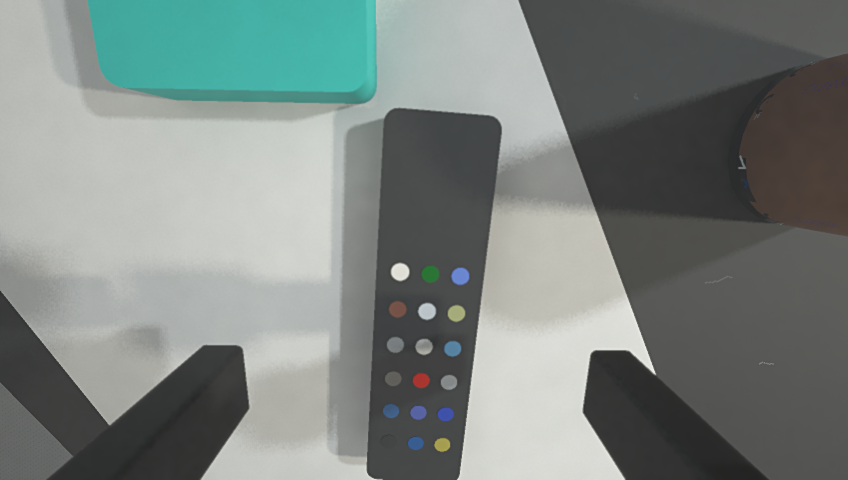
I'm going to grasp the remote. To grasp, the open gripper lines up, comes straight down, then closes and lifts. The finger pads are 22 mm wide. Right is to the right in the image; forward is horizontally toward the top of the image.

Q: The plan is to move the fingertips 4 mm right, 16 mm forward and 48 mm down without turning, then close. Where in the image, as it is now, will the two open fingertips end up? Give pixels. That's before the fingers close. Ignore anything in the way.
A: (309, 272) and (544, 275)

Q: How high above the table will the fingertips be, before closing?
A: 10 mm

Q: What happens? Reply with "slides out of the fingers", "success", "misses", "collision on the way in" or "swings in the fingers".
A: success

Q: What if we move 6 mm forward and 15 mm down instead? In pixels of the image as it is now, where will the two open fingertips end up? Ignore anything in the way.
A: (268, 332) and (565, 336)

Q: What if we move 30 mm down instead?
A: (287, 327) and (547, 331)
